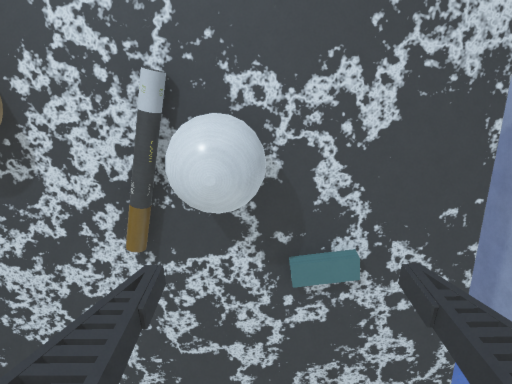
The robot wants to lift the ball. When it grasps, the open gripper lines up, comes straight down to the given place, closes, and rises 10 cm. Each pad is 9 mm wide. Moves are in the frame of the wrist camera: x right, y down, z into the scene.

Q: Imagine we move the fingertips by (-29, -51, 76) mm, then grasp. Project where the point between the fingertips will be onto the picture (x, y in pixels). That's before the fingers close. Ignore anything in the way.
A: (226, 161)

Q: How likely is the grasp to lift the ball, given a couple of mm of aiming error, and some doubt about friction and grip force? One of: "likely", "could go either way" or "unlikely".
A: likely
